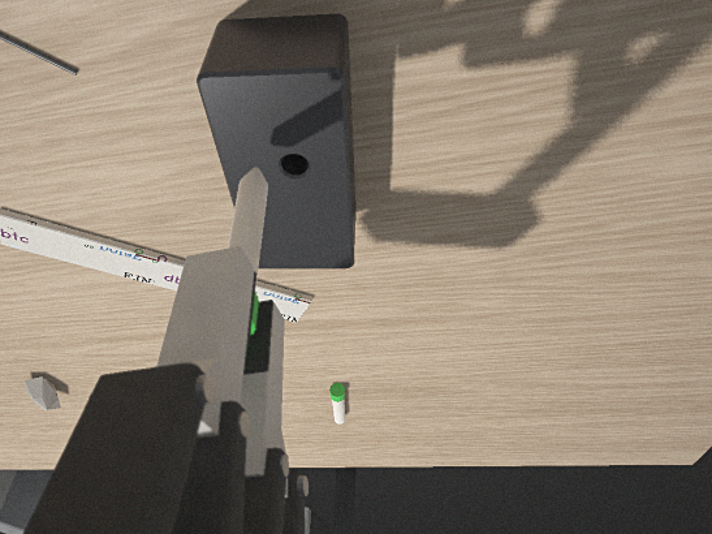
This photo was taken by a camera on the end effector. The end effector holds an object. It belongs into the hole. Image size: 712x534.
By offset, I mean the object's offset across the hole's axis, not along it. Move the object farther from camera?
Yes
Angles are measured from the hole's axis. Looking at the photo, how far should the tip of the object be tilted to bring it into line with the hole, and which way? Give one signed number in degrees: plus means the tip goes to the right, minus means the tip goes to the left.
2°
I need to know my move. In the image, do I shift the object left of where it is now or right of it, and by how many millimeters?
Right of it, 12.2 mm
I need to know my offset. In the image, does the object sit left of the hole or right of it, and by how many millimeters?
Left of it, 12.2 mm
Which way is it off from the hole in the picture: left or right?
Left
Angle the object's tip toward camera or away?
toward
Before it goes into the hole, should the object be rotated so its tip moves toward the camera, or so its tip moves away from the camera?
It should be rotated so its tip moves toward the camera.
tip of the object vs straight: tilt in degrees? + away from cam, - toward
+4°
